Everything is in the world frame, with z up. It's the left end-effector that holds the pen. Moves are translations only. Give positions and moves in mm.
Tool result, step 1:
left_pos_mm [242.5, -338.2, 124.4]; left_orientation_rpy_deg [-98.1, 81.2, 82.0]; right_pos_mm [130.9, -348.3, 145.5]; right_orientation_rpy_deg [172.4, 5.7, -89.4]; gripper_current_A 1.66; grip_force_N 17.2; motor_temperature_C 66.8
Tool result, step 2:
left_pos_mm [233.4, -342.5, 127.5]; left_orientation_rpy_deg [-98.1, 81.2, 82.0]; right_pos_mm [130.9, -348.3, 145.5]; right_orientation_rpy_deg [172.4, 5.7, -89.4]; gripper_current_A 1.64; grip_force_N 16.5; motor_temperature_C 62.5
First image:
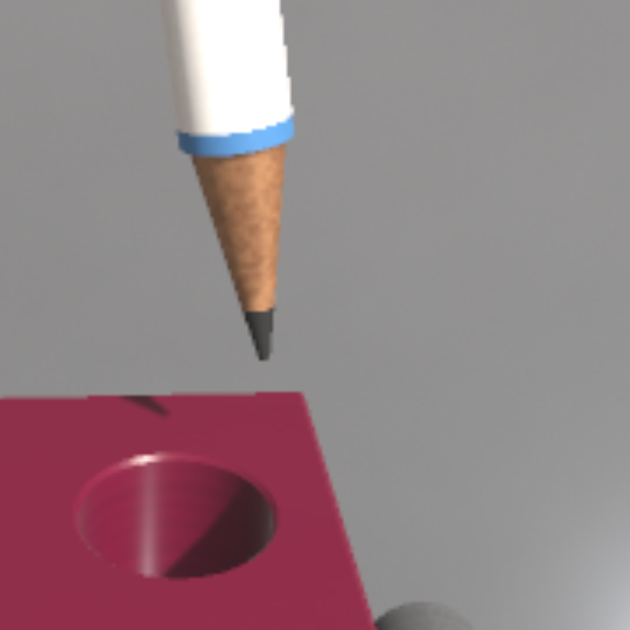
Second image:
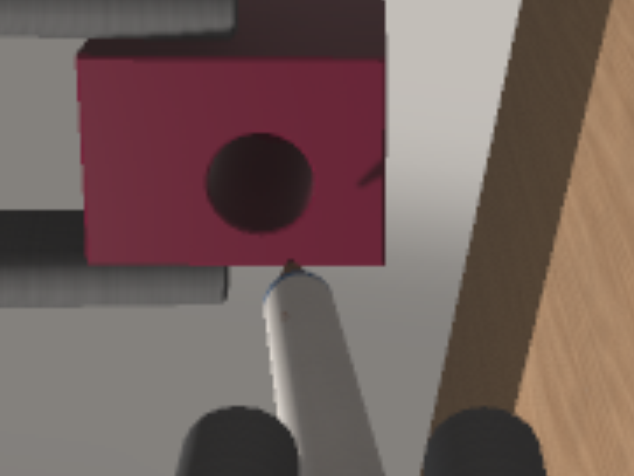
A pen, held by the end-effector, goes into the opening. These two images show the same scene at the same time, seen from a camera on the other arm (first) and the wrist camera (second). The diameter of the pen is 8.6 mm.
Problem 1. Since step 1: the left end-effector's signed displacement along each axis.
[-9.1, -4.3, 3.1]
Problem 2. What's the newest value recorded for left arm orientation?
[-98.1, 81.2, 82.0]
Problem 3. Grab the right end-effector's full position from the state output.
[130.9, -348.3, 145.5]
